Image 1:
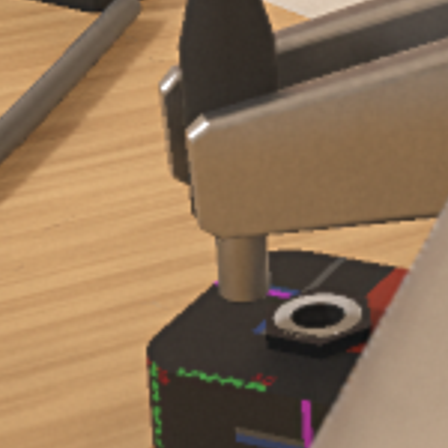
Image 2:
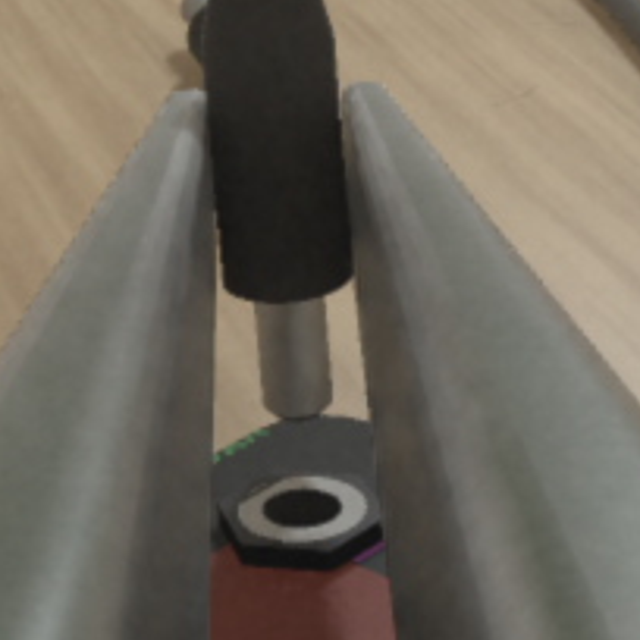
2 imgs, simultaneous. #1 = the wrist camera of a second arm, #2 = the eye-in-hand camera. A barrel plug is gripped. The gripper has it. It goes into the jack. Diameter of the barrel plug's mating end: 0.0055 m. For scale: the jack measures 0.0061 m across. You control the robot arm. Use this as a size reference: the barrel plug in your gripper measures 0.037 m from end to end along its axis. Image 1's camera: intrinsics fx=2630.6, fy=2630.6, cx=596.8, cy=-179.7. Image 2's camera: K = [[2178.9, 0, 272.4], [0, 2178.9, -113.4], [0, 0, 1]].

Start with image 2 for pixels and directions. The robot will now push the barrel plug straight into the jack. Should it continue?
No. Shift the barrel plug 7.9 mm toward the camera. Then push it straight in.
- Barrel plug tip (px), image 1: (245,295)
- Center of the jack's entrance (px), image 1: (318,315)
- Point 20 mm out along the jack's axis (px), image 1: (308,148)
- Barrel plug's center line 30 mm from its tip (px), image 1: (227,42)
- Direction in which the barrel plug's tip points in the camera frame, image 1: [0.02, 0.94, 0.34]
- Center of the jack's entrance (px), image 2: (302,508)
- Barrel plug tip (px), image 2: (298,410)
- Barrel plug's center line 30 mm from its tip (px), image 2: (267,39)
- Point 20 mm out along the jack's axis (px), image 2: (290,256)
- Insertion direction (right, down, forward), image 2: [0.05, 0.97, 0.22]
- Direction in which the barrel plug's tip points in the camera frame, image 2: [0.08, 0.98, 0.20]
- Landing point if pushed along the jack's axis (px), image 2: (300,458)
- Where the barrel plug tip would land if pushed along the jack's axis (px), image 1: (247,329)
